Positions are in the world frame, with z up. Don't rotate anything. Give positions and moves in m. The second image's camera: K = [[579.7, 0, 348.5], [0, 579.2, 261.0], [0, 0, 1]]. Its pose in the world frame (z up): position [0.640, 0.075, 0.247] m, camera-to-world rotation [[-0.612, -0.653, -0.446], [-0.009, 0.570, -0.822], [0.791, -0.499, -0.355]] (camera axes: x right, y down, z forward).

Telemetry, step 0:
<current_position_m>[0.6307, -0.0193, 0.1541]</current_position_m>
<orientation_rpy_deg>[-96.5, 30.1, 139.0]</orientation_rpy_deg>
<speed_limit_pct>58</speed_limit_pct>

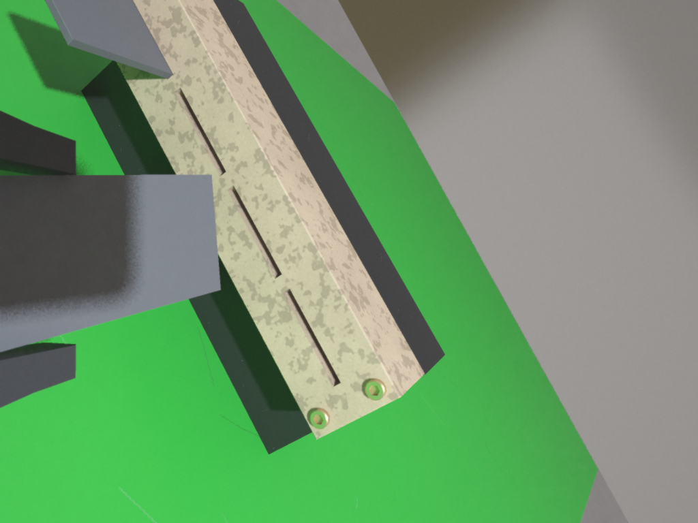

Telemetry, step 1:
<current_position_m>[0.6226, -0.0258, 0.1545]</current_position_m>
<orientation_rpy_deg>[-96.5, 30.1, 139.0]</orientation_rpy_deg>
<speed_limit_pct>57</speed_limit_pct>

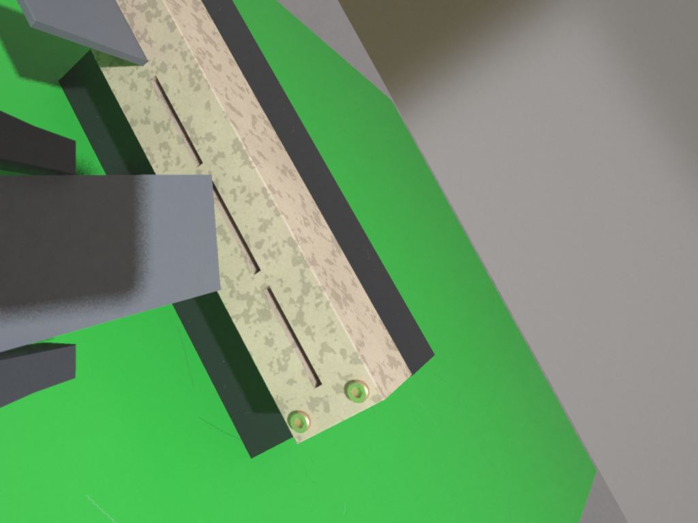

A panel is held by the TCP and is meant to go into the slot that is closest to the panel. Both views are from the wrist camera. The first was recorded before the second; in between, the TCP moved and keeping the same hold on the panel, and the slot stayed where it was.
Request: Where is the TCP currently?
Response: [0.6226, -0.0258, 0.1545]

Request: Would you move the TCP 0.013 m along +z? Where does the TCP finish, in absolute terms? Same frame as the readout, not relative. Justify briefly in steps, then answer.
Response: Now at [0.6226, -0.0258, 0.1545]
Move by [0.0000, 0.0000, 0.0130]
x: 0.6226 + 0.0000 = 0.6226
y: -0.0258 + 0.0000 = -0.0258
z: 0.1545 + 0.0130 = 0.1675
So: [0.6226, -0.0258, 0.1675]
